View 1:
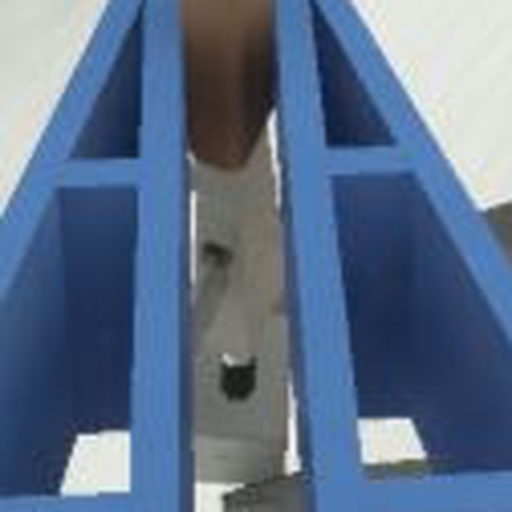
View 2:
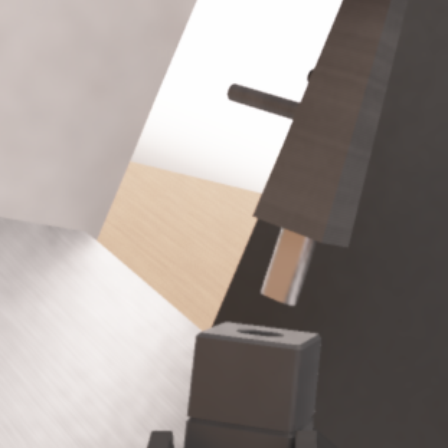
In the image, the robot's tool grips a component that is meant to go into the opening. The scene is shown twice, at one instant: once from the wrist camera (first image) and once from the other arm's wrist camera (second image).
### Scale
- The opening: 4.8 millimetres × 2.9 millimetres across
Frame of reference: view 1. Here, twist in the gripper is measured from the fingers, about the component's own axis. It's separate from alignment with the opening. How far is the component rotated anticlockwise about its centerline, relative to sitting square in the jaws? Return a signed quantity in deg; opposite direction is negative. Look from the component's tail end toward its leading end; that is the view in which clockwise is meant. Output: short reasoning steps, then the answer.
Across its leading end, its midline runs from (229, 341) to (253, 350)
Square in the fingers, that would run from (228, 346) to (254, 345)
So it's rolled about 26° clockwise
=> -26
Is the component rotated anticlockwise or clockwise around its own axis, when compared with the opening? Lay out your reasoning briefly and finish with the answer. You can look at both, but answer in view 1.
Across its leading end, its midline runs from (229, 341) to (253, 350)
Matched to the opening, that would run from (228, 345) to (254, 346)
So it's rolled about 19° clockwise
=> Clockwise
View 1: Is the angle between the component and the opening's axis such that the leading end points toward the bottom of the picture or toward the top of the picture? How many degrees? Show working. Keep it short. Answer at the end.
Leading end at (241, 345)
50 mm back along its center line: (228, 25)
If it were straight, that would be at (230, 170)
The difference has a component of 150.7 px toward the top of the picture
At about 13.89 px/mm, that's 150.7 / 13.89 = 10.8 mm
Its tail end leans asin(10.8 / 50) = 12° that way, so its leading end points toward the bottom of the picture
=> Down, 12 degrees
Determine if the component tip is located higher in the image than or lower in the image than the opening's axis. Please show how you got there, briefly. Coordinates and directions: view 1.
Leading end at (241, 345), opening at (238, 373)
Gap along the axis ≈ 3.7 mm
Pushed straight in, it lands at (241, 355)
Its miss has a component of 17.5 px toward the top of the picture
Scale that way ≈ 11.45 px/mm
Offset = 17.5 / 11.45 = 1.5 mm
=> Higher
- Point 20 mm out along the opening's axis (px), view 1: (234, 317)
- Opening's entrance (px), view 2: (260, 333)
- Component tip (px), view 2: (278, 298)
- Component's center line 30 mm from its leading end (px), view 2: (366, 27)
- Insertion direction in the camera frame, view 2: [-0.09, 0.99, -0.10]
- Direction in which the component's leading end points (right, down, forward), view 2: [-0.31, 0.95, -0.08]
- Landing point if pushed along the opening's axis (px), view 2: (274, 335)
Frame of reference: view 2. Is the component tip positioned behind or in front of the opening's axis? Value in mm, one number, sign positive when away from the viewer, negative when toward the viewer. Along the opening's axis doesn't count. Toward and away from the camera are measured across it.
-0.6
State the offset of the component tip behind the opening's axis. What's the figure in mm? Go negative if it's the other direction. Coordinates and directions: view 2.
-0.6
